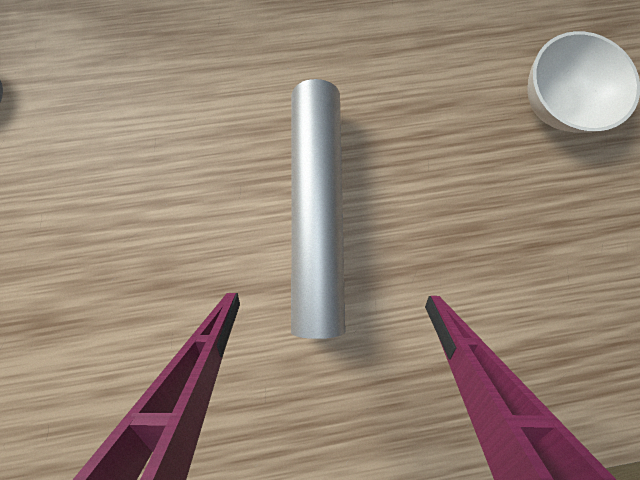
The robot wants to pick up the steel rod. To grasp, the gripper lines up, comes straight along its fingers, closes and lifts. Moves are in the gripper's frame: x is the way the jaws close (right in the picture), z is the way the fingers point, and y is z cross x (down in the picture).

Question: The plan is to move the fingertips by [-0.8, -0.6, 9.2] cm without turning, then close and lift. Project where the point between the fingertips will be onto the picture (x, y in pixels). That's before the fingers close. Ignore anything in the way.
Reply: [317, 205]

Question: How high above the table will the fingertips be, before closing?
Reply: 3.2 cm

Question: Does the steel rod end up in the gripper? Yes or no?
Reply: No

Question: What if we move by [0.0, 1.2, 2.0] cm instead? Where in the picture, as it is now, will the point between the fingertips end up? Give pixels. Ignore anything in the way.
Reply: [330, 288]

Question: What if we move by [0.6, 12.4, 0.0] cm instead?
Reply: [332, 418]
